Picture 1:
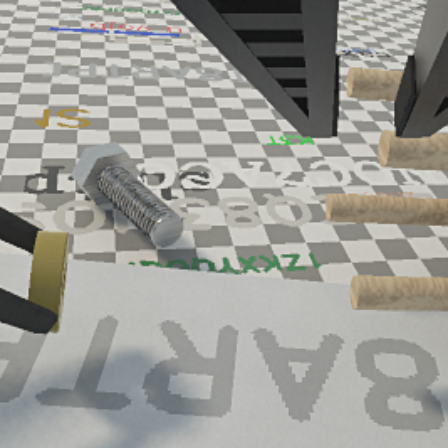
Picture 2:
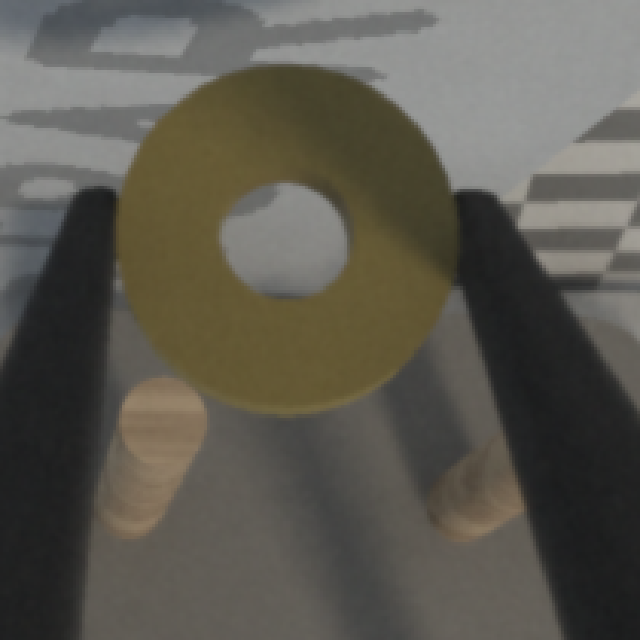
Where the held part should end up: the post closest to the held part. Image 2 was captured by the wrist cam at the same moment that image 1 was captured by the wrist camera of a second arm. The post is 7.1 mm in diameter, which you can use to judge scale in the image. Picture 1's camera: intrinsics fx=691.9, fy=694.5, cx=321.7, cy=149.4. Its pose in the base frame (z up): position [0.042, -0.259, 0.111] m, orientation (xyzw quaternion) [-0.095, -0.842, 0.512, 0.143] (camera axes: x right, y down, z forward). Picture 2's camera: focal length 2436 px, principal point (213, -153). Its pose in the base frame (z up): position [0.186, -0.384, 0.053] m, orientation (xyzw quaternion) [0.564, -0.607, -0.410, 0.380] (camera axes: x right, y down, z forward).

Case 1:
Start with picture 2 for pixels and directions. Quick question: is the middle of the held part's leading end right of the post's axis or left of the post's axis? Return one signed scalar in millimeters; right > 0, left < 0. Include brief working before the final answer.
Leading end at (283, 246), post at (163, 421)
Gap along the axis ≈ 58.5 mm
Pushed straight on, it lands at (203, 406)
Its miss has a component of 39.9 px right
Scale that way ≈ 12.31 px/mm
Offset = 39.9 / 12.31 = 3.2 mm
Answer: 3.2
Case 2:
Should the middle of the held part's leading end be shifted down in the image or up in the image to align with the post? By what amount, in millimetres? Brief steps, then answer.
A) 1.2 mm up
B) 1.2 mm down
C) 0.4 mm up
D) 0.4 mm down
Leading end at (283, 246), post at (163, 421)
Gap along the axis ≈ 58.5 mm
Pushed straight on, it lands at (203, 406)
Its miss has a component of 15.4 px up in the image
Scale that way ≈ 12.51 px/mm
Offset = 15.4 / 12.51 = 1.2 mm
Answer: B
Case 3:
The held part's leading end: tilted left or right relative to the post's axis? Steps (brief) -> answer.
Leading end at (283, 246)
10 mm back along its center line: (290, 219)
If it were straight, that would be at (303, 206)
The difference has a component of 13.6 px left
At about 18.02 px/mm, that's 13.6 / 18.02 = 0.8 mm
Its back end leans asin(0.8 / 10) = 5° that way, so its leading end points right
Answer: Right
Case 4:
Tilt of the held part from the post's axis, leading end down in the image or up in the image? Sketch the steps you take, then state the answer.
Leading end at (283, 246)
10 mm back along its center line: (290, 219)
If it were straight, that would be at (303, 206)
The difference has a component of 12.8 px down in the image
At about 17.83 px/mm, that's 12.8 / 17.83 = 0.7 mm
Its back end leans asin(0.7 / 10) = 4° that way, so its leading end points up in the image
Answer: Up
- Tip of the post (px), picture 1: (354, 292)
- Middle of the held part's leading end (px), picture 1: (64, 281)
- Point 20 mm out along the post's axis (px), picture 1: (259, 290)
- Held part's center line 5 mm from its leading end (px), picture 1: (37, 281)
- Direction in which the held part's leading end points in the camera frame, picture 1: [0.95, 0.09, 0.30]
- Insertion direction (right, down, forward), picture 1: [0.98, 0.06, 0.20]
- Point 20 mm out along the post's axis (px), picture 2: (181, 378)
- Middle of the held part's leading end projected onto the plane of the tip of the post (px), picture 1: (350, 287)
